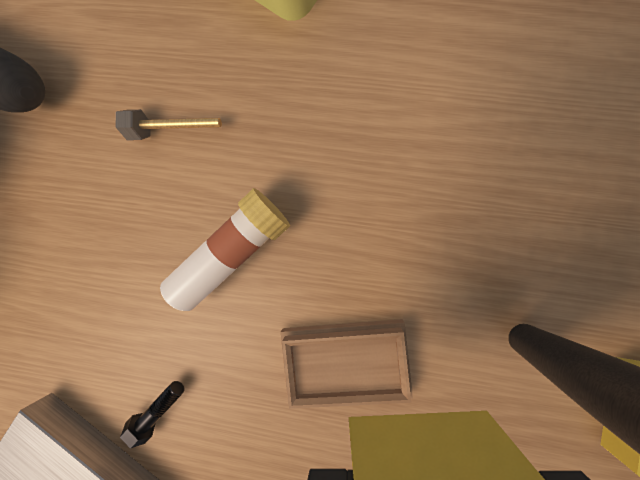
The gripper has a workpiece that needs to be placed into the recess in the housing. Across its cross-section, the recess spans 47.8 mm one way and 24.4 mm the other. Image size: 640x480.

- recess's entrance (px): [345, 371]
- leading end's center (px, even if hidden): [417, 439]
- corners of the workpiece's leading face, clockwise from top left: [350, 417], [482, 411], [486, 461], [354, 466]
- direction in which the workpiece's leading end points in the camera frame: [0.05, -0.03, 1.00]
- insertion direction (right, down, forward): [0.09, 0.00, 1.00]
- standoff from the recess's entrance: 38.1 mm
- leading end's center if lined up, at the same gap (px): [346, 435]
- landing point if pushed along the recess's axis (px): [394, 372]
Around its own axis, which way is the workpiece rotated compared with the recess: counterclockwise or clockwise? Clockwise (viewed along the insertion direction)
clockwise
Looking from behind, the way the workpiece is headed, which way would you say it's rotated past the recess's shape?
Clockwise.
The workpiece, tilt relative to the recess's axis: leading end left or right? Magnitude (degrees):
2° left
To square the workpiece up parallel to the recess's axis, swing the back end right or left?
left
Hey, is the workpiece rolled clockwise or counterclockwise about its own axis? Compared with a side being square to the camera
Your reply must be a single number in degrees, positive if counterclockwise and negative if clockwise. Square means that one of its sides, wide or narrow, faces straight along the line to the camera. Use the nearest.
-17
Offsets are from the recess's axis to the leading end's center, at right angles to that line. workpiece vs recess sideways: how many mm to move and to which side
20.8 mm, left
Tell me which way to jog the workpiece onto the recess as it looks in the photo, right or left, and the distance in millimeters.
Left, 20.8 millimeters
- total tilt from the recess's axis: 3°
